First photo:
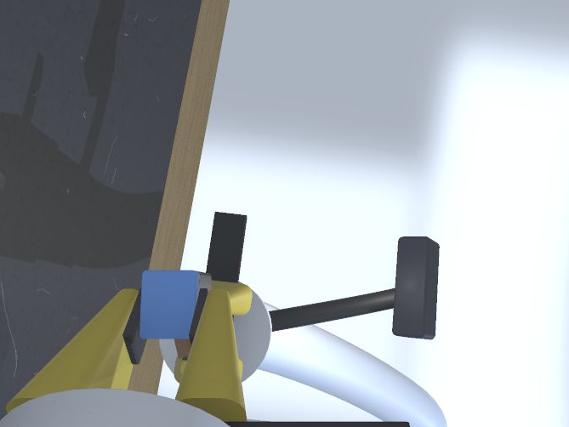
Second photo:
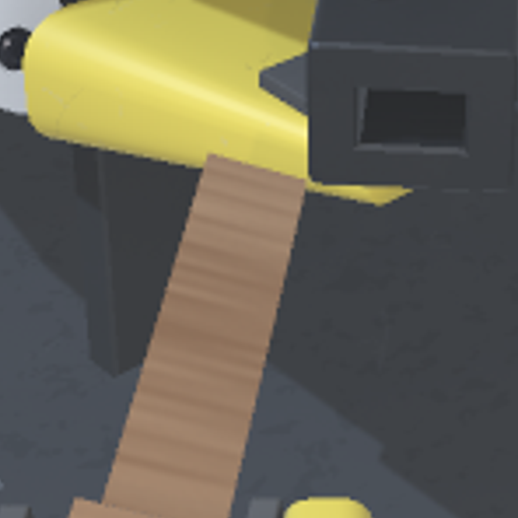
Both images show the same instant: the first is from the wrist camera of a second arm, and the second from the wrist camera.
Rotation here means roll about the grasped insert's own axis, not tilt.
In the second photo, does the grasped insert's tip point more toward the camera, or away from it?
away
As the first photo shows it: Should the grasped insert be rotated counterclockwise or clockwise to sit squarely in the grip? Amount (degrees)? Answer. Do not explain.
clockwise, 22 degrees
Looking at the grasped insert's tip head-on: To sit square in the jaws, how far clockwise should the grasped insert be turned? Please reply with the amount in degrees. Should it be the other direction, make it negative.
22
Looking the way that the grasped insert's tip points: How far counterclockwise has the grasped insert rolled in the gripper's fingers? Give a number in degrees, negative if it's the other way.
-22
